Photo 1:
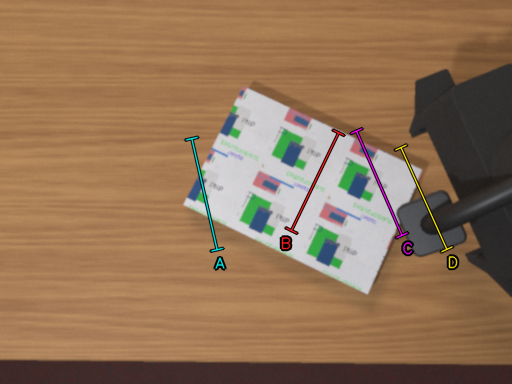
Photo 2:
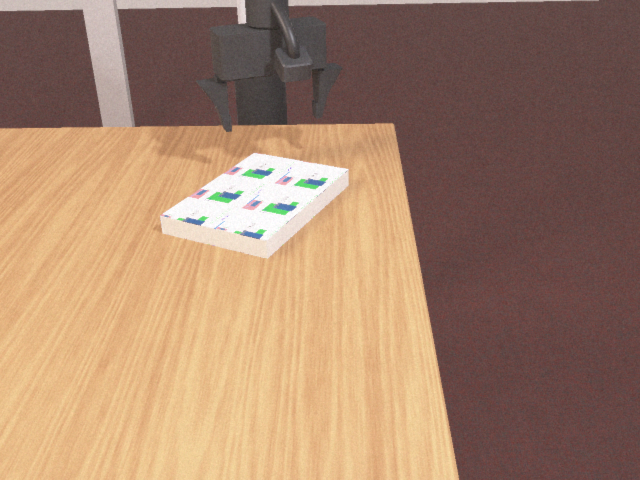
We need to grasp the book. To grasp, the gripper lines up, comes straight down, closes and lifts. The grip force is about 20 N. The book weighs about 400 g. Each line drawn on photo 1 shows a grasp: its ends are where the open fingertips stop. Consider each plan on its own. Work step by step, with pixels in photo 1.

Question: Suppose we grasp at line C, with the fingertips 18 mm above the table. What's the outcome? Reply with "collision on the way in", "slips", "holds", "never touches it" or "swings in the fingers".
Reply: Open fingertips: (356, 131) and (401, 235)
Way in: clear.
The fingers overlap it by 2 mm from their tips.
They meet a corner or a slope.
That's too steep for friction to hold.
Answer: slips

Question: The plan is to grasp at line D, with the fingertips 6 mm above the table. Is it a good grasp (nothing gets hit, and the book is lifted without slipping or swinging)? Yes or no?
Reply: Open fingertips: (400, 147) and (446, 249)
Way in: clear.
The fingers overlap it by 15 mm from their tips.
They meet a corner or a slope.
That's too steep for friction to hold.
Answer: No
